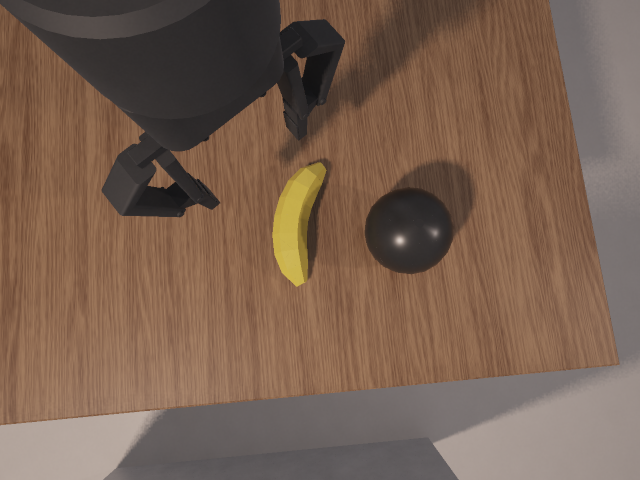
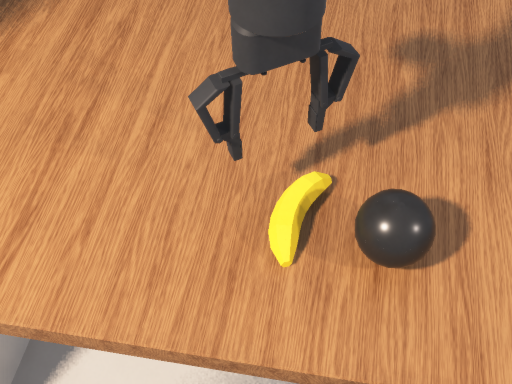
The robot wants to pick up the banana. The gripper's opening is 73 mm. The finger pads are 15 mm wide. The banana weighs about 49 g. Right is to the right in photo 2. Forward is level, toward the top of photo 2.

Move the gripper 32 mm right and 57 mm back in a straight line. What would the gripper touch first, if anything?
Nothing
